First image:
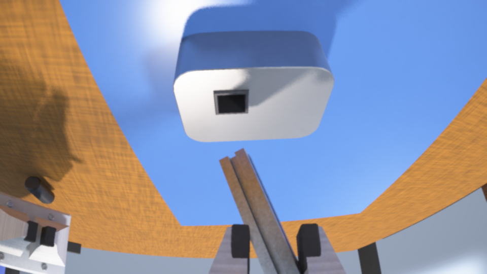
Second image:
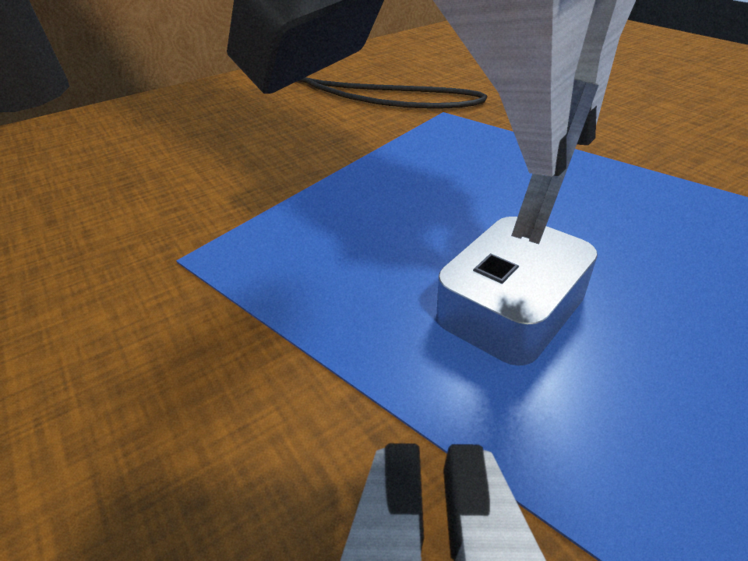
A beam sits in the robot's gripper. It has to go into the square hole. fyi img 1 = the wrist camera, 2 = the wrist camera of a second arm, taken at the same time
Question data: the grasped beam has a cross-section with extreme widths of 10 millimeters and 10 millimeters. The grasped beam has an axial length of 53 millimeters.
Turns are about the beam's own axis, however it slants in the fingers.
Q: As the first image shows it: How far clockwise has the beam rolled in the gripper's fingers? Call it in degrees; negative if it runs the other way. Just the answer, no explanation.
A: -18

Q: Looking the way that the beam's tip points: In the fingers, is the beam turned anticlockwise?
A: Yes

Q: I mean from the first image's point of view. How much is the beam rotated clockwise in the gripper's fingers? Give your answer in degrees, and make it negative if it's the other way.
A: -18
